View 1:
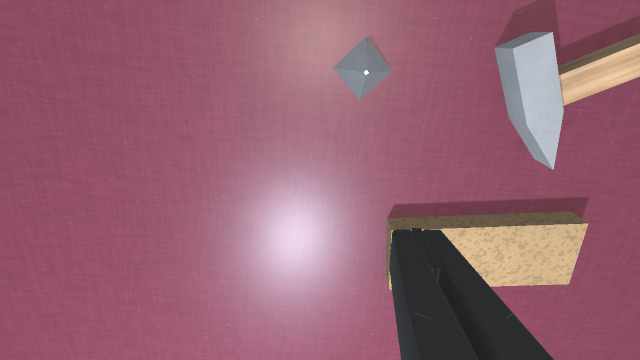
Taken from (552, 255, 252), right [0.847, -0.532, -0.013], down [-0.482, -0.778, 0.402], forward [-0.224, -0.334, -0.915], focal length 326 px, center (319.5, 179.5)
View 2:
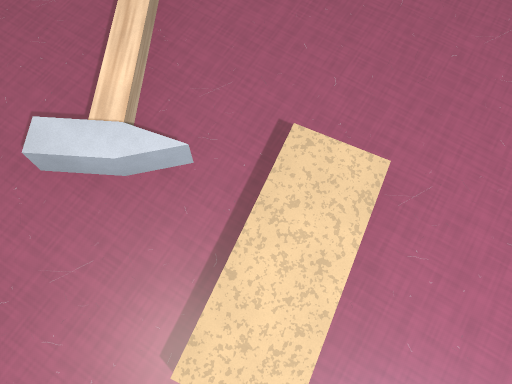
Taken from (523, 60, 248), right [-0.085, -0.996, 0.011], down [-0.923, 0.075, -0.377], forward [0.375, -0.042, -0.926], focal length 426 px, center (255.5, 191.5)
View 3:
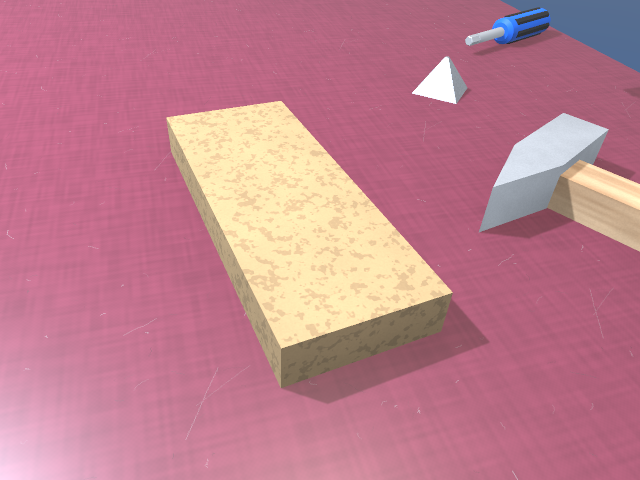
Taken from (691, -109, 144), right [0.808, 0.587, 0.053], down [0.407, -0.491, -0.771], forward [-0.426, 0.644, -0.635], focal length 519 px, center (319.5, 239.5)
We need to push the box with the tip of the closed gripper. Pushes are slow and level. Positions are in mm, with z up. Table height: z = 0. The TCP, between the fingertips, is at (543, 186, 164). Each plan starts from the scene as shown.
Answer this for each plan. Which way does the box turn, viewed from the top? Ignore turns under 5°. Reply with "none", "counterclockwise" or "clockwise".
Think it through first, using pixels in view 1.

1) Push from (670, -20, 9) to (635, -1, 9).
Center of mass: (478, 251)
Path: (603, 247) to (557, 249)
Looking along the push, its line passes 1 mm left of the center of mass.
That leaves almost no lever to turn it.
Answer: none

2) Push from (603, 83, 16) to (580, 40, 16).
Center of mass: (478, 251)
Path: (492, 197) to (483, 247)
Looking along the push, its line passes 1 mm left of the center of mass.
That leaves almost no lever to turn it.
Answer: none
